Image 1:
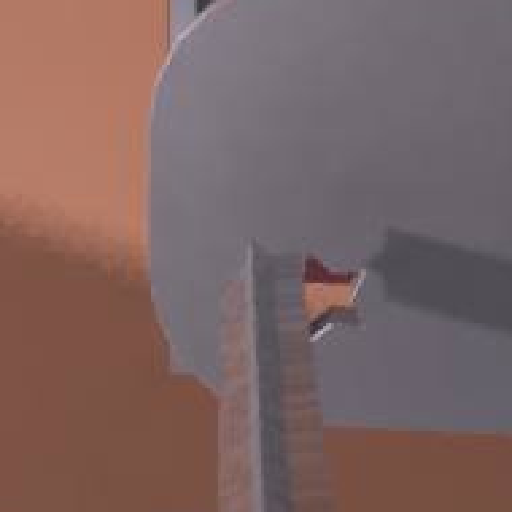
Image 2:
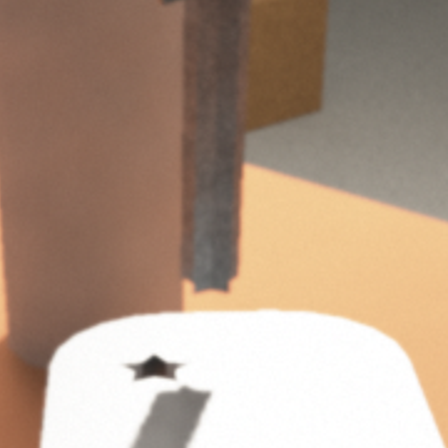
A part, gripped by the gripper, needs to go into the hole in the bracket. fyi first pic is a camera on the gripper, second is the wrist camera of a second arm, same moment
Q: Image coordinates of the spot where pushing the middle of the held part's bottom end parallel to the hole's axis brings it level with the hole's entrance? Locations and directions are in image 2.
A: (208, 351)
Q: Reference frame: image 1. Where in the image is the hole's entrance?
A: (323, 298)
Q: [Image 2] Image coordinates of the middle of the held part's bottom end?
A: (210, 281)
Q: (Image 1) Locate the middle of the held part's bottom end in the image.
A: (264, 277)
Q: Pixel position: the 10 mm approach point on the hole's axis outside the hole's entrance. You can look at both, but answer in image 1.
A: (318, 346)
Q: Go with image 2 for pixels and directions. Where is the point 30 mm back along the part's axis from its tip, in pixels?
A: (215, 88)
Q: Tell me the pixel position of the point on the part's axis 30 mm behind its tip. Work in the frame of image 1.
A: (276, 466)
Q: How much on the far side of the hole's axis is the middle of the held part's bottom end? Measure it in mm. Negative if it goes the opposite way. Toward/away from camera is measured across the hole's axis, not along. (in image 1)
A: -7.7
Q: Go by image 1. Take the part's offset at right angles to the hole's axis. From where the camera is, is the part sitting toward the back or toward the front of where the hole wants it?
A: front
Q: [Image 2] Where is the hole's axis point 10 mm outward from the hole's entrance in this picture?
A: (154, 307)
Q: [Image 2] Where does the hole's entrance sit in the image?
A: (154, 368)
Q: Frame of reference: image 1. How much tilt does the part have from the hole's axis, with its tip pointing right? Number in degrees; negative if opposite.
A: -7.9
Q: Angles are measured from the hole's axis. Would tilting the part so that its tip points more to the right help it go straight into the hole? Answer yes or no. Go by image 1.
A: yes
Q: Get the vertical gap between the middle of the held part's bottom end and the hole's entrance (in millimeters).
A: 11.5 mm
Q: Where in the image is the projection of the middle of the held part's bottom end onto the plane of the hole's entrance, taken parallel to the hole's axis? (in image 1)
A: (274, 227)
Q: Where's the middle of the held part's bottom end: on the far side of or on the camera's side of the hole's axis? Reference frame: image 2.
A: far side
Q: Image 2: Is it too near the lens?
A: No
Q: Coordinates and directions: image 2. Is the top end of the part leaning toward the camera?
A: Yes
